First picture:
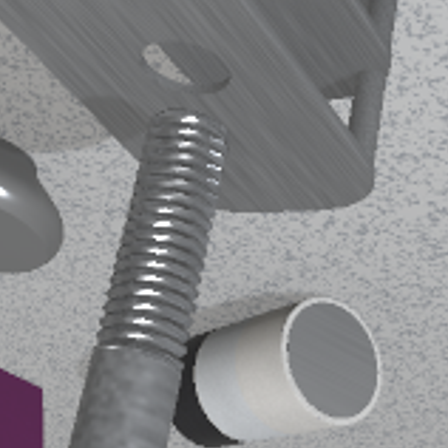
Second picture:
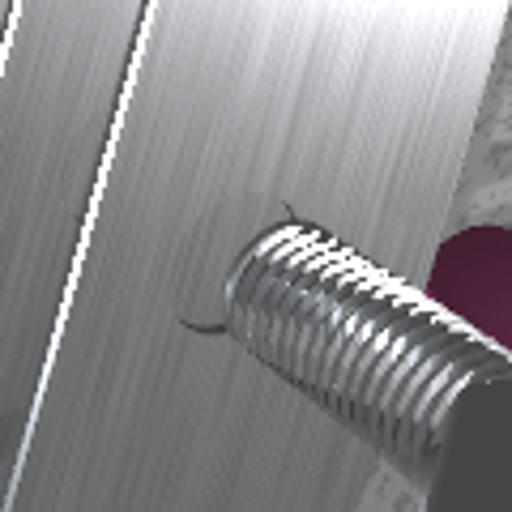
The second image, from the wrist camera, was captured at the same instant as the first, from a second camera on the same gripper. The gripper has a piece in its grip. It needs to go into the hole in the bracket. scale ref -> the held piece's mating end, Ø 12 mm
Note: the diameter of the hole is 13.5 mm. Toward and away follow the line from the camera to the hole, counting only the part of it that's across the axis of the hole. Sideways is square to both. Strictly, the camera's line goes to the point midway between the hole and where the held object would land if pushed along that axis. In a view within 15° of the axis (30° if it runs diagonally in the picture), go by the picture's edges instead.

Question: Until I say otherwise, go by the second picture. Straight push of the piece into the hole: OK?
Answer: Not yet. Tilt the piece's rear end 3° toward the bottom of the picture, pivoting on its tip. Move the piece 1.1 mm toward the bottom of the picture and 2.8 mm away from the viewer. Then guide it straight in.
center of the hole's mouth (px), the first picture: [184, 68]
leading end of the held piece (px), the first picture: [190, 128]
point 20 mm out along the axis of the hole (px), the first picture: [153, 188]
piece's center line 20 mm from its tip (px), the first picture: [160, 260]
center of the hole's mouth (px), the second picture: [236, 263]
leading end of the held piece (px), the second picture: [278, 282]
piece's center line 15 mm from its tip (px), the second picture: [378, 355]
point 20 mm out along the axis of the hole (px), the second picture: [355, 370]
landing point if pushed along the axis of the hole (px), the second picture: [226, 237]
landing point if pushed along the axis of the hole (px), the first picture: [203, 76]
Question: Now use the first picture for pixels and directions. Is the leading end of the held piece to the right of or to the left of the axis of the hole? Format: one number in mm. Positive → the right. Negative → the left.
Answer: 2.9
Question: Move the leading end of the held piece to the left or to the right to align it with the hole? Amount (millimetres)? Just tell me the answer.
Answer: 2.9 mm left
